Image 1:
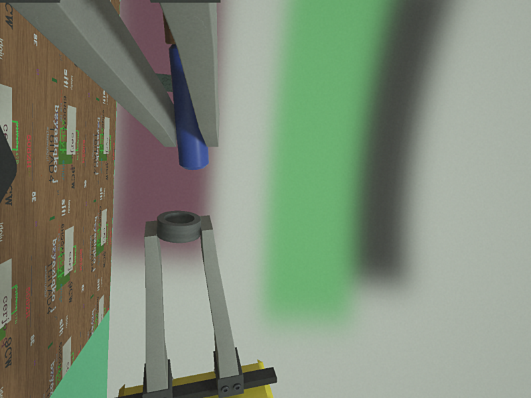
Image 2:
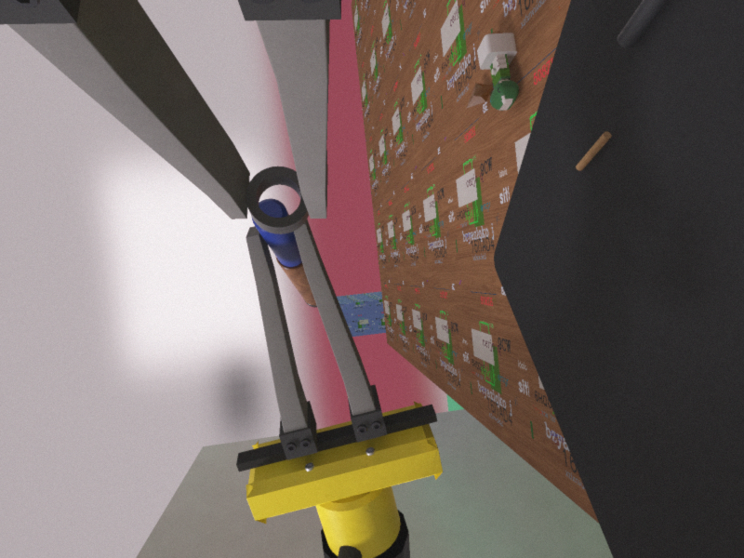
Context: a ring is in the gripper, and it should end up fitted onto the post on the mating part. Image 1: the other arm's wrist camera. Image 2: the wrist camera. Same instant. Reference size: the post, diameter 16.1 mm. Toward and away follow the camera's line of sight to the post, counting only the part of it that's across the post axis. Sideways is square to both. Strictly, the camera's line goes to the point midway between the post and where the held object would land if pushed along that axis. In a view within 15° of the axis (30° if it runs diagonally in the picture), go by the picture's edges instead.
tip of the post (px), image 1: (194, 166)
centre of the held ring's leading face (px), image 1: (179, 217)
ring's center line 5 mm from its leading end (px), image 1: (179, 226)
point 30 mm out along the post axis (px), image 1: (198, 216)
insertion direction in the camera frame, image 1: [0.00, -0.92, -0.38]
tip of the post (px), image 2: (268, 213)
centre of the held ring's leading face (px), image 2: (280, 204)
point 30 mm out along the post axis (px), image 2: (252, 185)
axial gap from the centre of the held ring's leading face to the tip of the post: 26.9 mm
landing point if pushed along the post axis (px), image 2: (291, 227)
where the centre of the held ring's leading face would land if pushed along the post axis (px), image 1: (174, 171)

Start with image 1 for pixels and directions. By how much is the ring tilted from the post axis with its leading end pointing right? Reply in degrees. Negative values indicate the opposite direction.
+7

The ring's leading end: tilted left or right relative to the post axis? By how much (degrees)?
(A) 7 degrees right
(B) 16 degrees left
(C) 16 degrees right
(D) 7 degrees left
A

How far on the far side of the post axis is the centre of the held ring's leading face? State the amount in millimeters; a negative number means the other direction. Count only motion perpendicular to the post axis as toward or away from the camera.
-6.9

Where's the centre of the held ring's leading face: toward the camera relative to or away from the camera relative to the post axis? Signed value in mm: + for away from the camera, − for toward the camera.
-6.9

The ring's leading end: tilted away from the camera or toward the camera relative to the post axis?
away

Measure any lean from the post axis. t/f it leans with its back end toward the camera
true

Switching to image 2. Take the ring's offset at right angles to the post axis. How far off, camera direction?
11.0 mm too close to the camera.

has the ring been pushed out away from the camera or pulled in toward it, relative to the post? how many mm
pulled in toward the camera, 11.0 mm
